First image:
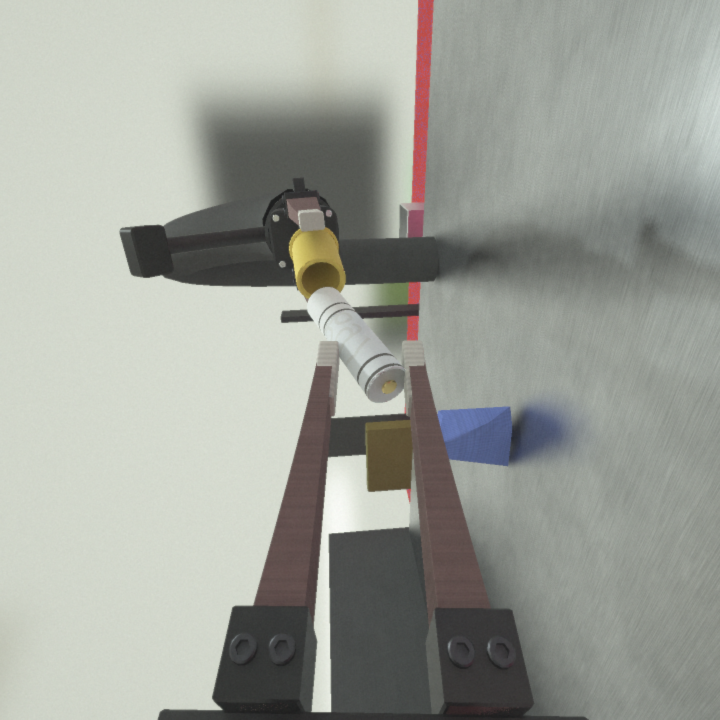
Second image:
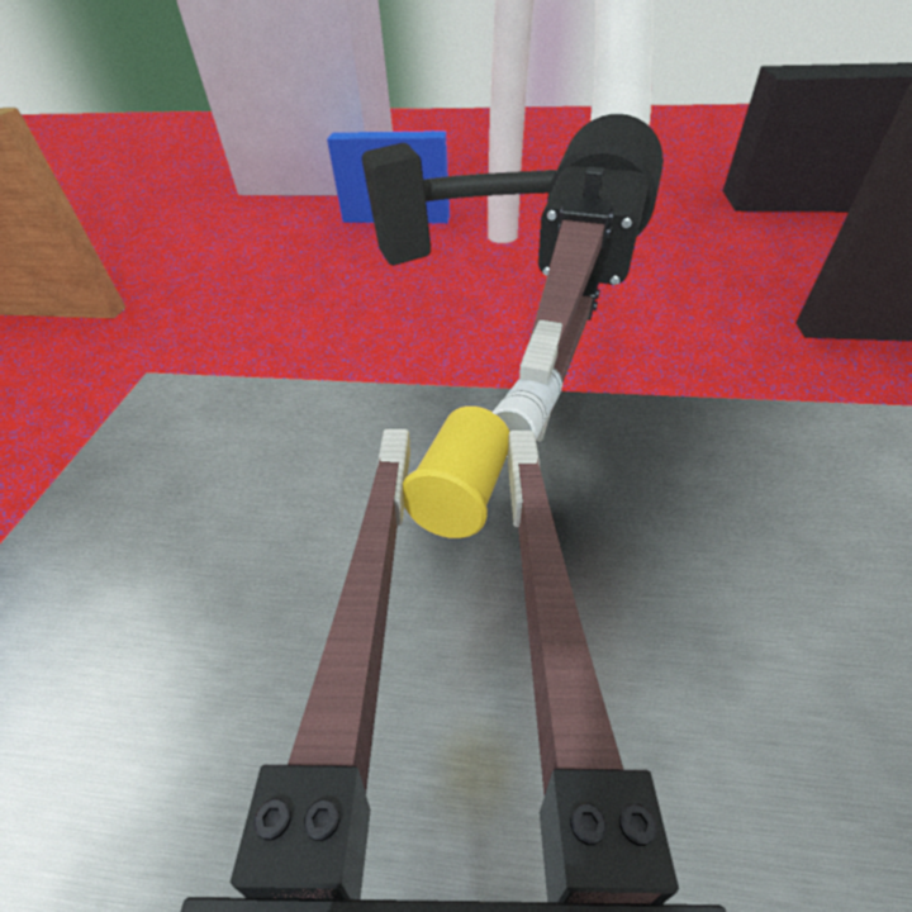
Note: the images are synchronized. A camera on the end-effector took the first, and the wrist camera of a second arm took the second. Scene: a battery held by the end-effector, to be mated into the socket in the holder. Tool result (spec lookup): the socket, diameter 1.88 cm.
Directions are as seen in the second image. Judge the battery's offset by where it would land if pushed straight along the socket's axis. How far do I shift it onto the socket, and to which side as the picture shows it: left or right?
10 mm to the left
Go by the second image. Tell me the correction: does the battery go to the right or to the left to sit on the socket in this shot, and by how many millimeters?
To the left, 10 millimeters
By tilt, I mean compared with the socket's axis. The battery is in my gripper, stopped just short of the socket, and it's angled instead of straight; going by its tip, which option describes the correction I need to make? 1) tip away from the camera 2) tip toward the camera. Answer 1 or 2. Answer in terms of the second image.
1
